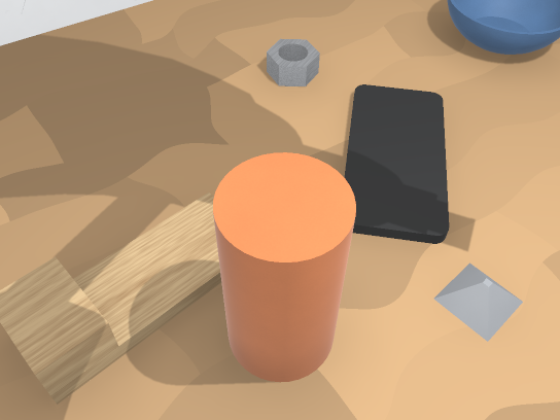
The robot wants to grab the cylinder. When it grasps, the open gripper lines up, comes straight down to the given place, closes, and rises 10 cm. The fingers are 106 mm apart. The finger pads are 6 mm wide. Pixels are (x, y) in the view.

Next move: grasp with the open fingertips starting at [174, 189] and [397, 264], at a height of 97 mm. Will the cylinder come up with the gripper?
Yes
